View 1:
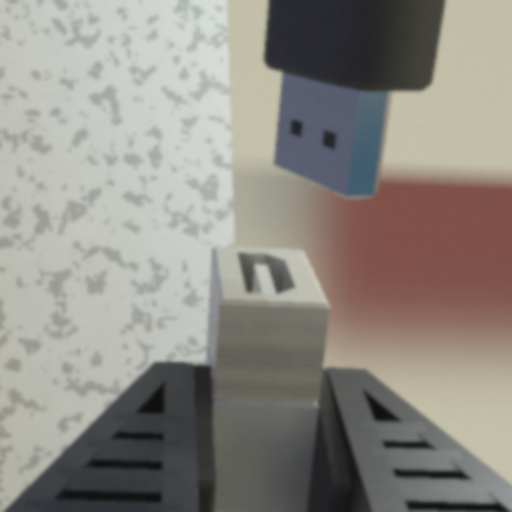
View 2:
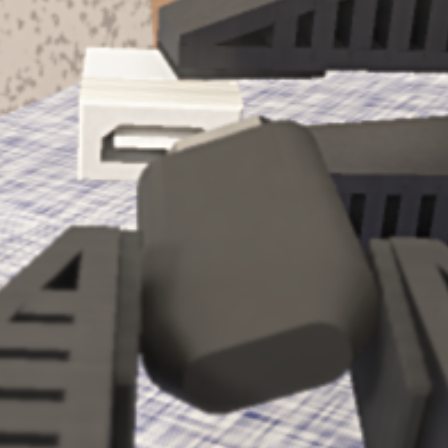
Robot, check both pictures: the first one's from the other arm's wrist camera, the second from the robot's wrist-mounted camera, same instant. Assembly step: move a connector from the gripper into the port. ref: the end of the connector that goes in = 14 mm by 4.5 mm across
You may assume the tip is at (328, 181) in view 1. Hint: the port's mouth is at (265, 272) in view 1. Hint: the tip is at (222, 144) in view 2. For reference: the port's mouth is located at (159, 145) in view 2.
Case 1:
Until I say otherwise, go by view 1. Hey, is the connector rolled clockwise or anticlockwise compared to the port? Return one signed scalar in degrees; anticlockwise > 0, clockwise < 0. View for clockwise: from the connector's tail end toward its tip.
21
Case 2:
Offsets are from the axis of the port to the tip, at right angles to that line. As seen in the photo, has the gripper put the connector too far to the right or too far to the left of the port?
It has put it too far to the right.
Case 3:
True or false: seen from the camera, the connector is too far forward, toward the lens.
True
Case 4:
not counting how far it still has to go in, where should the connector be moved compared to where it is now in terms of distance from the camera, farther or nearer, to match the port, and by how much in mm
farther, 6.1 mm
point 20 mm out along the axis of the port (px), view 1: (282, 65)
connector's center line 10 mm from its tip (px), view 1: (342, 65)
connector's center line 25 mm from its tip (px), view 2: (240, 234)
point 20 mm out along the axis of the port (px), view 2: (162, 210)
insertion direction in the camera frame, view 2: [-0.03, -0.48, 0.87]
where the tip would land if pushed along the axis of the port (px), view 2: (216, 113)
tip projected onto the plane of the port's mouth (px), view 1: (316, 293)
